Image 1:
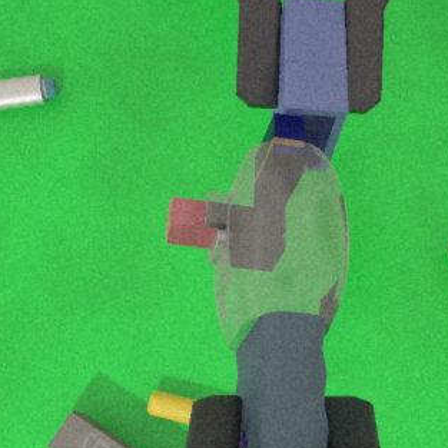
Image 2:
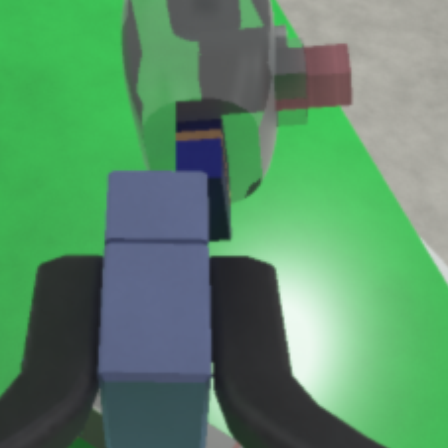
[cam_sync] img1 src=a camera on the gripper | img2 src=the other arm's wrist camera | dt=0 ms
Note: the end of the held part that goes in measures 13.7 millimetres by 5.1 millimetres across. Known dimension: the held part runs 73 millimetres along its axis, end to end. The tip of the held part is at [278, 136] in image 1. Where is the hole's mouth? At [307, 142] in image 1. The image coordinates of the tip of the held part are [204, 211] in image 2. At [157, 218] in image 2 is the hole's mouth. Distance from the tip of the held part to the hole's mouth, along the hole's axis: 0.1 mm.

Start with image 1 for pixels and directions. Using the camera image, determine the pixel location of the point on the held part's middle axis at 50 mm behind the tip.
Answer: [277, 420]

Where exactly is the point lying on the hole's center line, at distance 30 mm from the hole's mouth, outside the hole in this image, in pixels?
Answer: [309, 300]

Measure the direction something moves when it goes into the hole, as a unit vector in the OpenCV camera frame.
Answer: [0.02, -0.93, 0.37]

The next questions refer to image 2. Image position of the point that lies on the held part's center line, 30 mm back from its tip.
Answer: [201, 20]

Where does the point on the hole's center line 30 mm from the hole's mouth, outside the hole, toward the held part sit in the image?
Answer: [160, 27]

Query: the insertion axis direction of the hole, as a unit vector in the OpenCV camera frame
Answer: [-0.03, 0.78, -0.62]

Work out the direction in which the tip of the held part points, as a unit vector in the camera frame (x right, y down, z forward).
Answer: [-0.03, 0.78, -0.62]

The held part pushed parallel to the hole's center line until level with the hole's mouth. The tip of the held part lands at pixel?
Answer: [204, 212]

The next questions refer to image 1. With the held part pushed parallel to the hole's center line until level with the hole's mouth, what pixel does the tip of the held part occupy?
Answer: [278, 136]

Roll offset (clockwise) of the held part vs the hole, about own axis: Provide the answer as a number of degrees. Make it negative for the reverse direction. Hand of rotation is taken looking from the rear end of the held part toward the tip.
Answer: 7

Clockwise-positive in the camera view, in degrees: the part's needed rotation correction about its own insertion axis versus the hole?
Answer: -7°

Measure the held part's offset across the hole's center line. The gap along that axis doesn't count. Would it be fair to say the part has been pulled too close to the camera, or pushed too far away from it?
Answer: pulled

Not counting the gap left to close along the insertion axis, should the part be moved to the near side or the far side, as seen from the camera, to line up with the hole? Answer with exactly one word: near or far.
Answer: far

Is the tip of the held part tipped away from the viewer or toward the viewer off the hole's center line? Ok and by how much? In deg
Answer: 0°

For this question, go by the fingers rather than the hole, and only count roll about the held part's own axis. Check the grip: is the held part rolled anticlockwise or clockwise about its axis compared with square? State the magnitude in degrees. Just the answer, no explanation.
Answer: clockwise, 15°

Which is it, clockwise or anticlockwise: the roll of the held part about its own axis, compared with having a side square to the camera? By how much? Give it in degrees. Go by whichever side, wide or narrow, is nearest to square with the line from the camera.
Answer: clockwise, 15°

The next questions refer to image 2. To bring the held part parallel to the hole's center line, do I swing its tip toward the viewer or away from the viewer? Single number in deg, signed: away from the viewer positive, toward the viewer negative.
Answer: 0
